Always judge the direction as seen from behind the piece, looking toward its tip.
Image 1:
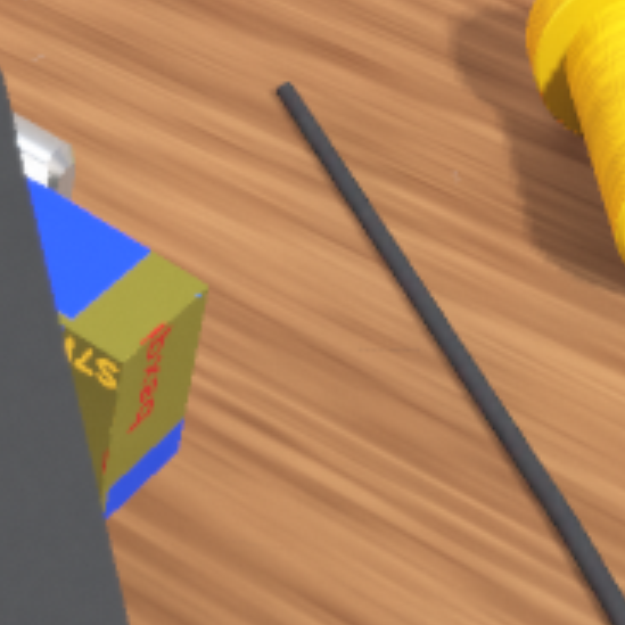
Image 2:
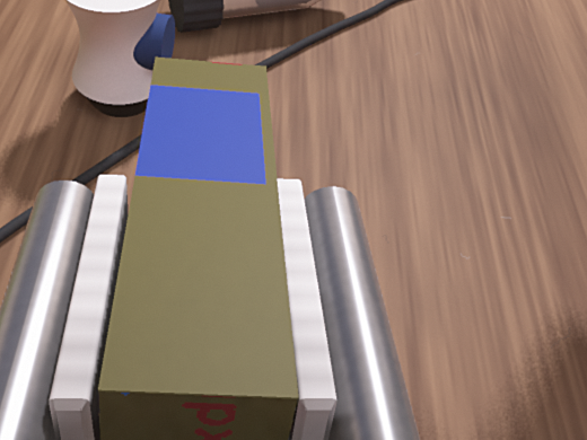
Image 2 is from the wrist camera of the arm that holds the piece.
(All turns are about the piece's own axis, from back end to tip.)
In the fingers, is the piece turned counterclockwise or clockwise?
Clockwise
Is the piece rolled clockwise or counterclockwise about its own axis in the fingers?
Clockwise
